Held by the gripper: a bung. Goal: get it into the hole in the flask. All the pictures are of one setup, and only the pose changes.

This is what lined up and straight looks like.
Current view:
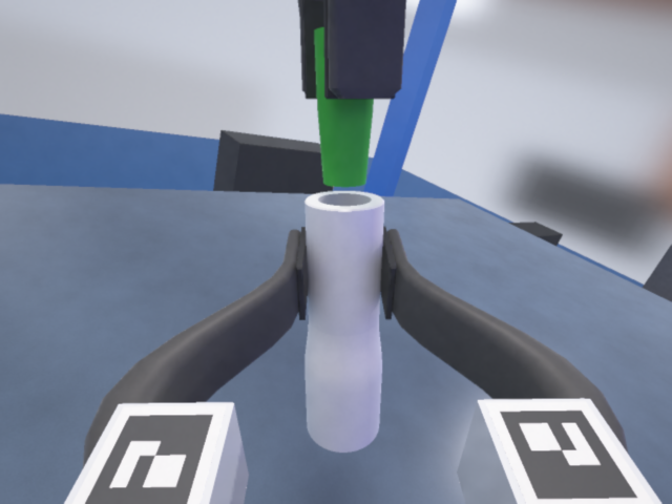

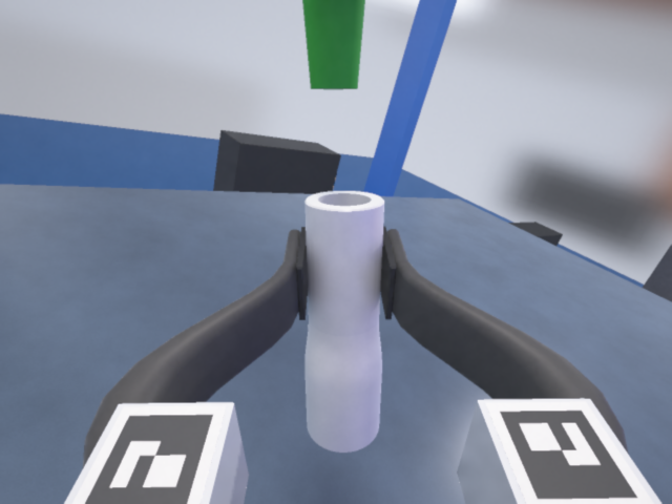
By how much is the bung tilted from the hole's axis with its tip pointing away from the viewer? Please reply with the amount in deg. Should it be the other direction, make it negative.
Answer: 0.0
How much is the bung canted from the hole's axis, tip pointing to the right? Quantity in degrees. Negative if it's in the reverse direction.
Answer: 0.0
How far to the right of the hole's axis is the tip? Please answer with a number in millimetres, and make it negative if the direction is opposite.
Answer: -2.6

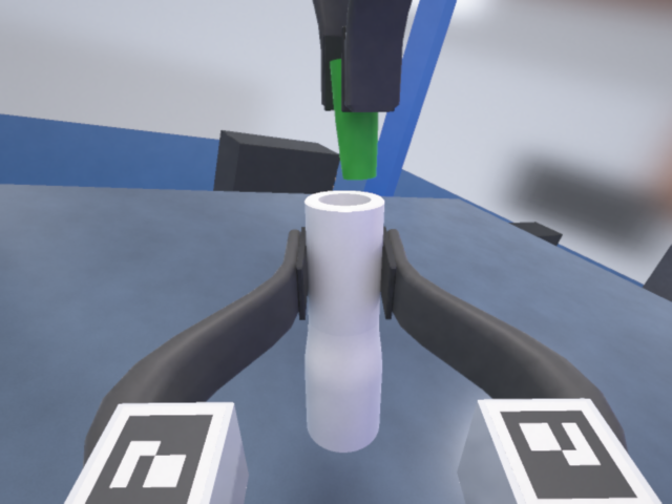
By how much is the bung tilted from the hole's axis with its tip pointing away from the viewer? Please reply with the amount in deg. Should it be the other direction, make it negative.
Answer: -1.2
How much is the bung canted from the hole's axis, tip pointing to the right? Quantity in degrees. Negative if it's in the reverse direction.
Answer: 3.9
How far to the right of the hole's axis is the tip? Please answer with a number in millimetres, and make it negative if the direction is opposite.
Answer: 4.2

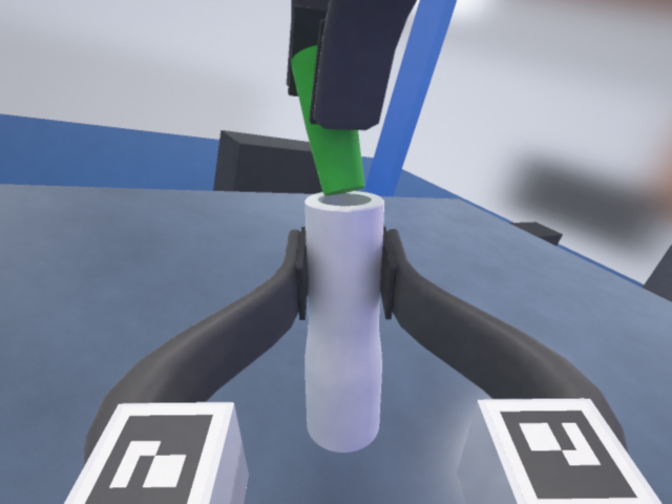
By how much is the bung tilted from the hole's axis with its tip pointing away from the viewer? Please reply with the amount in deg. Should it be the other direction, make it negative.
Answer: -18.7
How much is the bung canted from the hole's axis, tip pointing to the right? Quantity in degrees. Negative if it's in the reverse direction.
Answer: 11.6
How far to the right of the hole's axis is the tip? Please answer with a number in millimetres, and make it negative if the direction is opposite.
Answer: -0.1

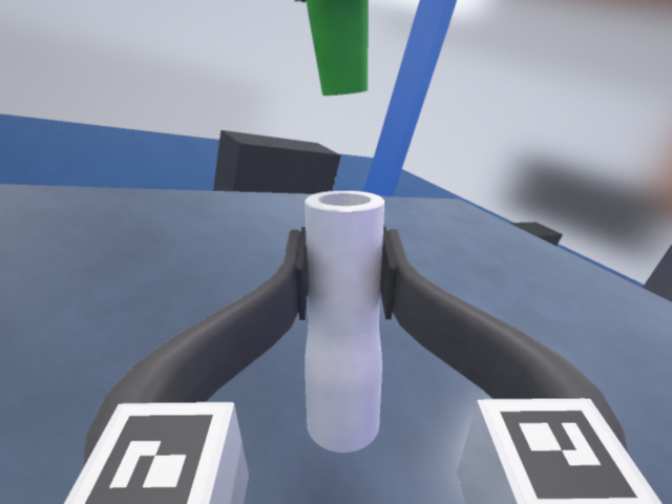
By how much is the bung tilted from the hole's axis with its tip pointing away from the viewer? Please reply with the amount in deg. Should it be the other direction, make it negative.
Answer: 4.6
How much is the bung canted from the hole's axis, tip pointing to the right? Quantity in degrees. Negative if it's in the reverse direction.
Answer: 5.5
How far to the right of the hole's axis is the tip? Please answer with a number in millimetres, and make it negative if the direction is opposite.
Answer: -0.1

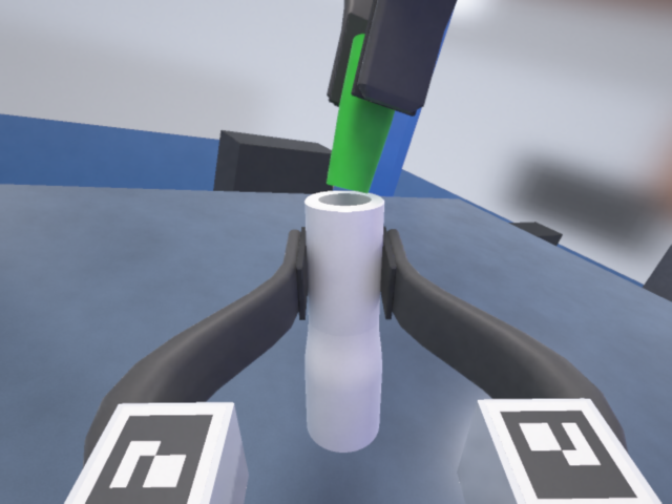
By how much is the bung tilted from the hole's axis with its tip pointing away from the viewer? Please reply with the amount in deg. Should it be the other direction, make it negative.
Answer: -11.1
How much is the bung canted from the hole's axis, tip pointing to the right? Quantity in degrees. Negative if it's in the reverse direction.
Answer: -13.5
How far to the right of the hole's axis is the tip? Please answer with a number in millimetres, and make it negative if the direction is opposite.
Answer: 0.7

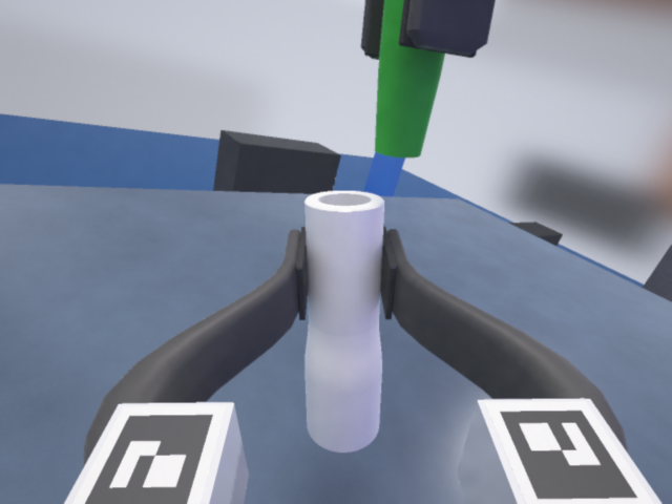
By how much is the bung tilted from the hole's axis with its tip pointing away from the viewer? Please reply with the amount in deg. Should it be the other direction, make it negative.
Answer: 5.3
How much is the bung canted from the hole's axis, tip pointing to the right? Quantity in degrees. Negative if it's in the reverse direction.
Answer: -4.8
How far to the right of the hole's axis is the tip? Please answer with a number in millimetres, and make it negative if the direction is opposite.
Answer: 12.7

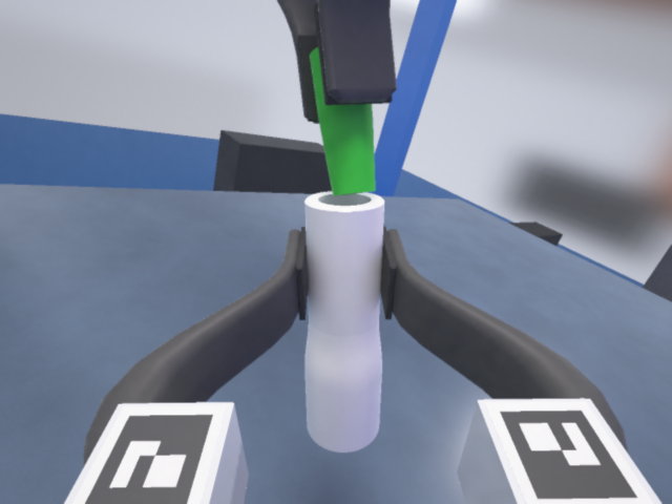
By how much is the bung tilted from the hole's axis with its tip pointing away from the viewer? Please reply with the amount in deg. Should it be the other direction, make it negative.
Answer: -14.4
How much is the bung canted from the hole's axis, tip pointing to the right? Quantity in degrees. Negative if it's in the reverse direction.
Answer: 7.2
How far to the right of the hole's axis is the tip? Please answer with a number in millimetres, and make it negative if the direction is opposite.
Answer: 2.5
